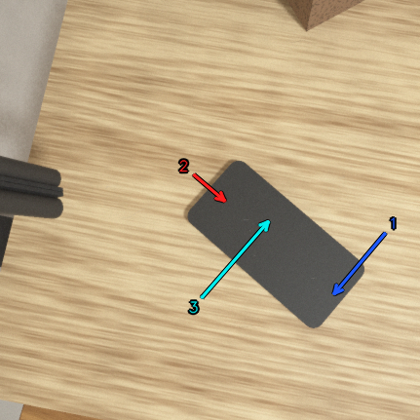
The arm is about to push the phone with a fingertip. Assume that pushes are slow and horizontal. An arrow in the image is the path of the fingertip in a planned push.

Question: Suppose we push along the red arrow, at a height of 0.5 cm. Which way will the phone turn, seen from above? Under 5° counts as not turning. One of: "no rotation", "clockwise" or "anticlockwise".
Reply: no rotation
